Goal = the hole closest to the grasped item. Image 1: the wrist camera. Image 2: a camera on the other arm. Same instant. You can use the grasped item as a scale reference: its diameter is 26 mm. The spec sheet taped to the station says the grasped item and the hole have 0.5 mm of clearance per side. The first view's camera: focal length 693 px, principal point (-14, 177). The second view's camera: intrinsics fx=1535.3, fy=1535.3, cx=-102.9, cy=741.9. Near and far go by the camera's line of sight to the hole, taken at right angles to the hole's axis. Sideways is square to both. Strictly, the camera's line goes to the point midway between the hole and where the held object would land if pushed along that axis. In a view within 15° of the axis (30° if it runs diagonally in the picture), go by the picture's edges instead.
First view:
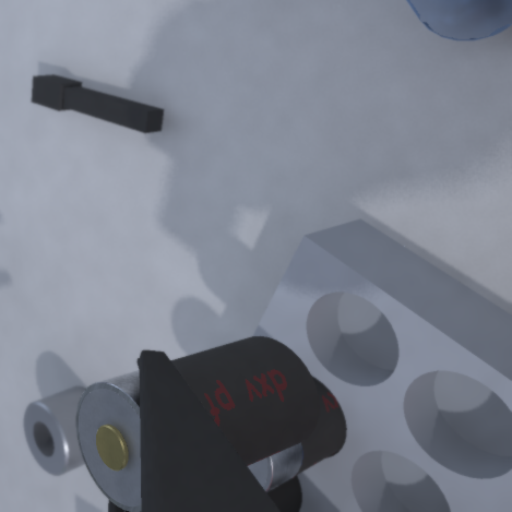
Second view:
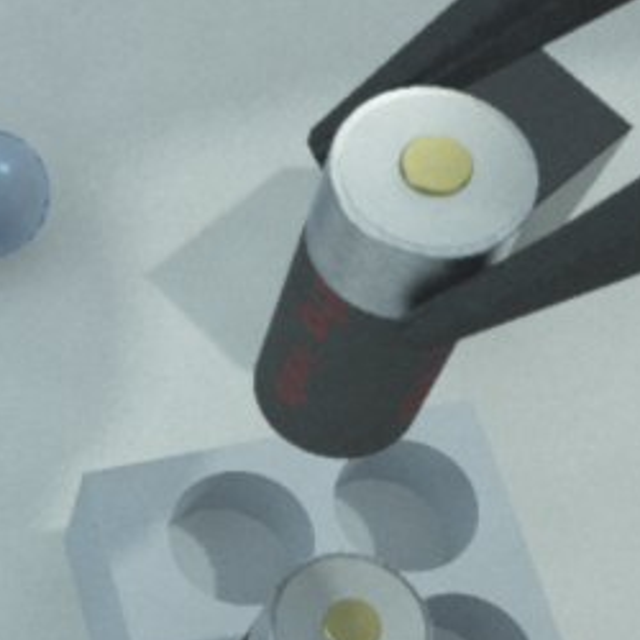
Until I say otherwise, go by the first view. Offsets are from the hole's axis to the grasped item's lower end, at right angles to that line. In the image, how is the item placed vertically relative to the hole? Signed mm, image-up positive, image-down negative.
-3 mm

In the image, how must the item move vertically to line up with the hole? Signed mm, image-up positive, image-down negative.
+3 mm

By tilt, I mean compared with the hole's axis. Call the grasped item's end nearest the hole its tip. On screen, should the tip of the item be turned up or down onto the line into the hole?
up

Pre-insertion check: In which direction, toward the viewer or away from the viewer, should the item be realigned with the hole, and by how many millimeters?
Away from the viewer, 6 mm

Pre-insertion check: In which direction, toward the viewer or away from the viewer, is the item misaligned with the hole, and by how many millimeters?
Toward the viewer, 6 mm

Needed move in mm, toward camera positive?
-6 mm
